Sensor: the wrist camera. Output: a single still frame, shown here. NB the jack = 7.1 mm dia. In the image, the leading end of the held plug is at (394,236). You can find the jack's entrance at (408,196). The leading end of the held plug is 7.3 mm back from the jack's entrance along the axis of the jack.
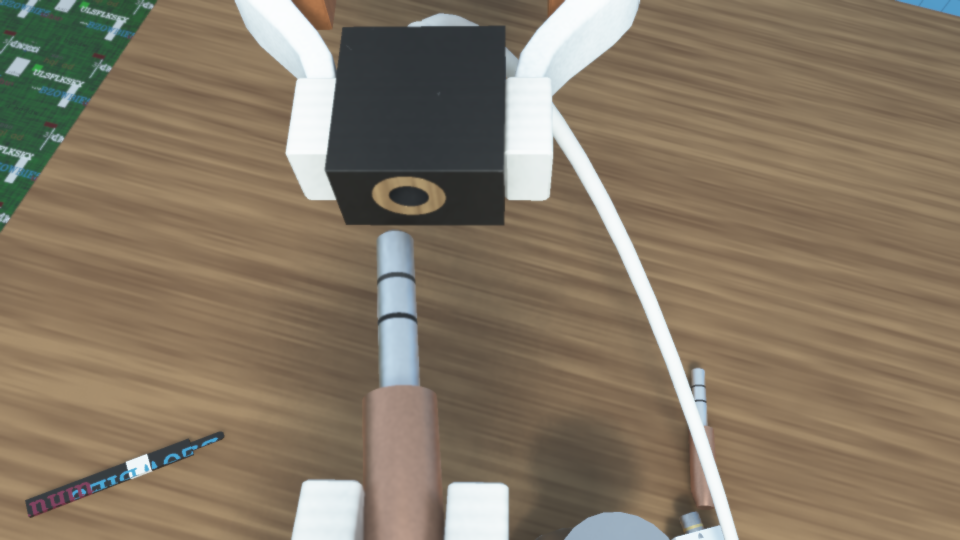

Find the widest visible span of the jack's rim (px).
41 px

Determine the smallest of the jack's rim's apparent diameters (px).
20 px

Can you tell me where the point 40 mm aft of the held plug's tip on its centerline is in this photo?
(402,463)

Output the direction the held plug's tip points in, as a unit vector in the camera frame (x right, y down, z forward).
[-0.08, -0.85, 0.51]

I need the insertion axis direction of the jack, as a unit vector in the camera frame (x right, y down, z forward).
[0.02, -0.90, 0.43]

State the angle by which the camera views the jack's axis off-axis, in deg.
60°

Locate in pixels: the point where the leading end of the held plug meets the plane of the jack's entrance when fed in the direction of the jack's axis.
(397,200)

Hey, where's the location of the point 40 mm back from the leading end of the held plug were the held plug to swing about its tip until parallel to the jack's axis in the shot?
(376,470)

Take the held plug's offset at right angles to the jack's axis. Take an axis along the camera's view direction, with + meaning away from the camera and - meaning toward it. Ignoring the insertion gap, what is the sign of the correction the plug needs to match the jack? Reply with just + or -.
-

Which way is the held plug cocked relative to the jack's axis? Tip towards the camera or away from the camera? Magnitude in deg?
away, 6°

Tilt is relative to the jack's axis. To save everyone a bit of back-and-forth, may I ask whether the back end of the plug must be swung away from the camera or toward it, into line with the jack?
Away

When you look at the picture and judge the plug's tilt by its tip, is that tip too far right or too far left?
The tip is too far left.

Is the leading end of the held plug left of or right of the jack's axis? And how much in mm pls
left, 2 mm

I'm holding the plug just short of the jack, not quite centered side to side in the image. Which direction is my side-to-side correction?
Rightward.

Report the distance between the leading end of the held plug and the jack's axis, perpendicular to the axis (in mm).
3 mm
